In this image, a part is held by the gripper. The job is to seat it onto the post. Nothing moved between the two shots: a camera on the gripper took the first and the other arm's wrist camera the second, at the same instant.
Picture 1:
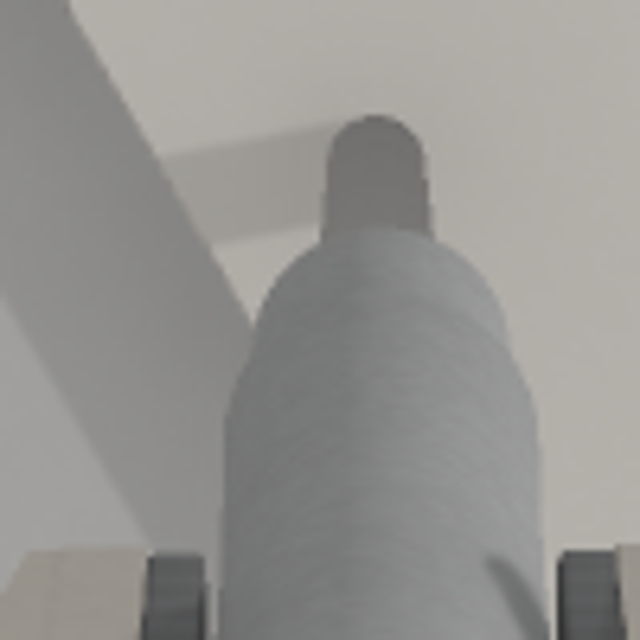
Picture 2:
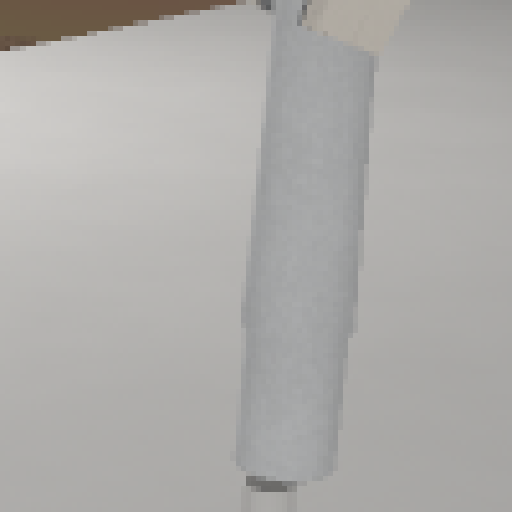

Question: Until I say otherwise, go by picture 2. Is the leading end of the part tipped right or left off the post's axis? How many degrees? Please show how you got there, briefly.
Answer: Leading end at (284, 465)
30 mm back along its center line: (313, 160)
If it were straight, that would be at (297, 160)
The difference has a component of 15.1 px right
At about 10.91 px/mm, that's 15.1 / 10.91 = 1.4 mm
Its back end leans asin(1.4 / 30) = 3° that way, so its leading end points left
Answer: 3 degrees left
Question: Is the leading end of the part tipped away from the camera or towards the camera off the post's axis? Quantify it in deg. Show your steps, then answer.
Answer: If it were straight, the part would be seen about 69° from end-on
It's seen about 70° from end-on
Its back end leans 70 - 69 = 1° away from the camera, so its leading end points towards the camera
Answer: 1 degree towards
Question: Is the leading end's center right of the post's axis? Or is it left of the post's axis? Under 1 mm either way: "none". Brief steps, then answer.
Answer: Leading end at (284, 465), post at (270, 482)
Gap along the axis ≈ 1.6 mm
Pushed straight on, it lands at (283, 480)
Its miss has a component of 12.9 px right
Scale that way ≈ 10.19 px/mm
Offset = 12.9 / 10.19 = 1.3 mm
Answer: Right
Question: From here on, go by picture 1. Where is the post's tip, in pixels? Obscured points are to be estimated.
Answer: (378, 310)
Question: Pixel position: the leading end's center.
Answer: (380, 352)
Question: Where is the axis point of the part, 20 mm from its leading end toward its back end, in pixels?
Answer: (381, 486)
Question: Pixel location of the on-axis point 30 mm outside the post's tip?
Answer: (380, 471)
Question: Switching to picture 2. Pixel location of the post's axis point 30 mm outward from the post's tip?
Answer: (283, 177)
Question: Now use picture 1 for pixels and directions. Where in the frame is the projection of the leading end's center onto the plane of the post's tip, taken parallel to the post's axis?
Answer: (380, 344)
